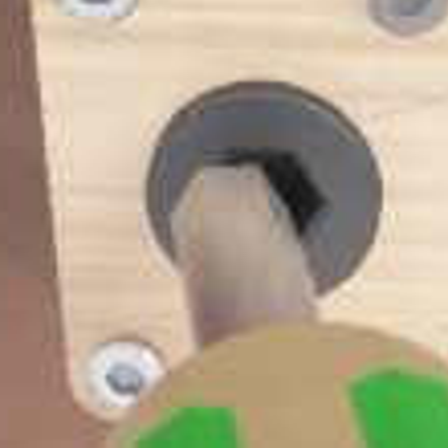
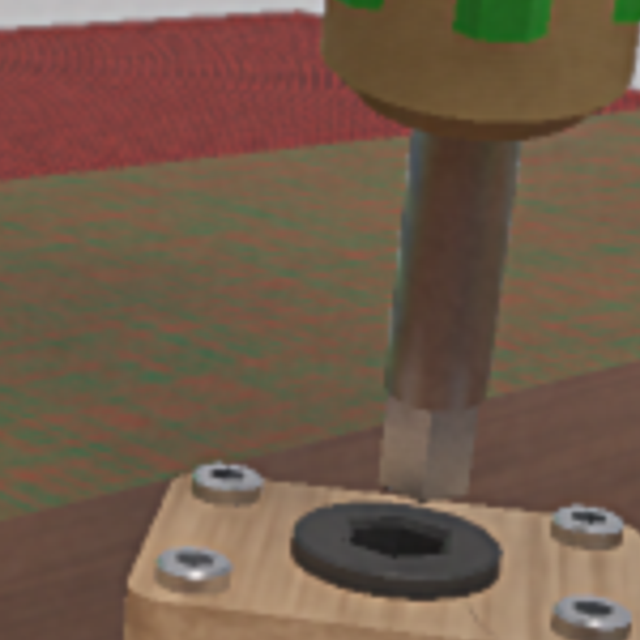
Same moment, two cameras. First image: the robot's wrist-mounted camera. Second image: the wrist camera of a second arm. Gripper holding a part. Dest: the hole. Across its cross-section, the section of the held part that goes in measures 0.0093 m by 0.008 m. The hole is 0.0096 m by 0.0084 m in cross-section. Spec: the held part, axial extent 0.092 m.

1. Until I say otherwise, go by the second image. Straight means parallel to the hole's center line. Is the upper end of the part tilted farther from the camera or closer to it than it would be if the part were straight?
closer
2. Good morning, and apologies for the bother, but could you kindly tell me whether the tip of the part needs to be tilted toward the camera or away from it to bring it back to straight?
Toward
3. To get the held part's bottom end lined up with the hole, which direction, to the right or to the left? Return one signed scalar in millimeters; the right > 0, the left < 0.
-1.8
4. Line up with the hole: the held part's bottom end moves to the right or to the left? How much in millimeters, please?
Left, 1.8 mm
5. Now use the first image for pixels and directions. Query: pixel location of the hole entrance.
(262, 205)
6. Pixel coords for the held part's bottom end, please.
(228, 212)
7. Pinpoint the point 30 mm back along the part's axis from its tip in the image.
(278, 413)
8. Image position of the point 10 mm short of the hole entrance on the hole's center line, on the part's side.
(248, 263)
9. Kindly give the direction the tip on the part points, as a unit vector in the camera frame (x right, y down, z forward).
[-0.17, -0.59, 0.79]
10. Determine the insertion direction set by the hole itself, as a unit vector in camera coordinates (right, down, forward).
[0.06, -0.60, 0.80]
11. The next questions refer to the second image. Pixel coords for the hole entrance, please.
(397, 536)
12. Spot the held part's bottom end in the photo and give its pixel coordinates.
(423, 480)
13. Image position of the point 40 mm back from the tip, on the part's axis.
(475, 67)
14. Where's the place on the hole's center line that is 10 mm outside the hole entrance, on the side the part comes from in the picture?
(409, 432)
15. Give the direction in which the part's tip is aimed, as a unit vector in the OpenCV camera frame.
[-0.04, 0.82, 0.57]
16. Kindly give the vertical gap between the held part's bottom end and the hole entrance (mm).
4.9 mm
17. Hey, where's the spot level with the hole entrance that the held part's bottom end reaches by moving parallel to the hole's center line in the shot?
(417, 531)
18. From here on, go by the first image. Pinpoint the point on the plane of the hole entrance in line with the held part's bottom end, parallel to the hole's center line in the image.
(236, 184)
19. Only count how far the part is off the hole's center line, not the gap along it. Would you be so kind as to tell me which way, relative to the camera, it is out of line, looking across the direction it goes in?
Toward the camera
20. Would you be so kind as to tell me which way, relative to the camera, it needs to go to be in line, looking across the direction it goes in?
Away from the camera
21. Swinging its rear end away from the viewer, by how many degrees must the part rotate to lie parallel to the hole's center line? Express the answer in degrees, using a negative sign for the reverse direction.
4
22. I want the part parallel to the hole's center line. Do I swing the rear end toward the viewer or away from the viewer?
Away
